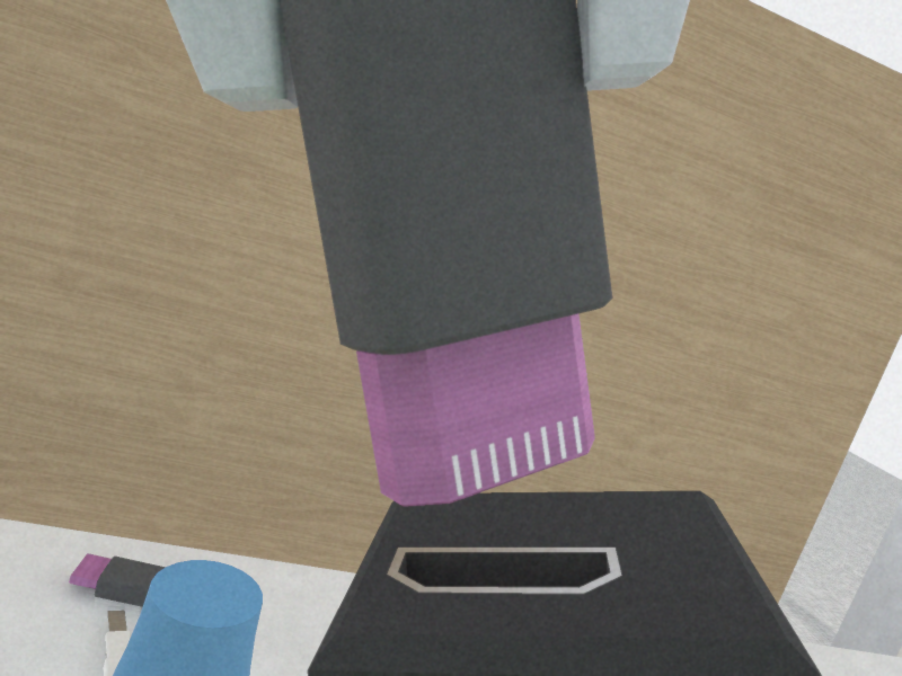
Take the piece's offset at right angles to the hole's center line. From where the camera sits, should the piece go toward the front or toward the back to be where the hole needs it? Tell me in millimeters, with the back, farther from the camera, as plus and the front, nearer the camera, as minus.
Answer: +5 mm

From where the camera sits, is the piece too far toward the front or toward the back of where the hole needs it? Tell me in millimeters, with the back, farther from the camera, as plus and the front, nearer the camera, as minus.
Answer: -5 mm

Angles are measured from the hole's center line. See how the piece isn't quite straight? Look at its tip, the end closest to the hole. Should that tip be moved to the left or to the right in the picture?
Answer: Left

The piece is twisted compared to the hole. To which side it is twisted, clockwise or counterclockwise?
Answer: Counterclockwise

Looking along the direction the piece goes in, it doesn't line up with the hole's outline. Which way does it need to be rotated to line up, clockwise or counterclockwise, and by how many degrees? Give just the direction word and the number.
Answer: clockwise 36
